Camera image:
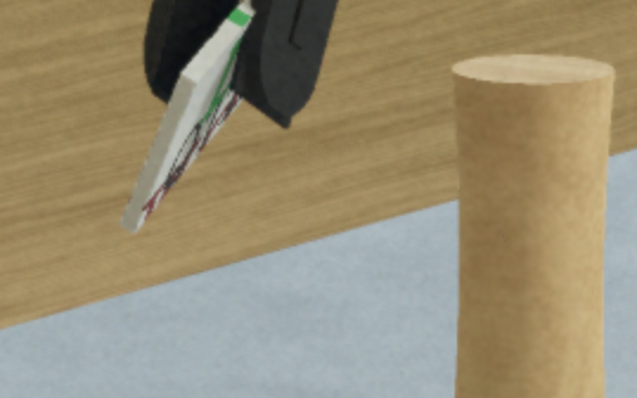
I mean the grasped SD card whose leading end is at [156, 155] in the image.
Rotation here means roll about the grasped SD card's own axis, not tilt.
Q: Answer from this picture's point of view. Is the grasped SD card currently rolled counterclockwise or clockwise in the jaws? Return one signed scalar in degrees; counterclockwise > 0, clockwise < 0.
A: -32
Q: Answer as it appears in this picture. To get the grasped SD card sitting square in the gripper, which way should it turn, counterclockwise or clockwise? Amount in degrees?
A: 32° counterclockwise
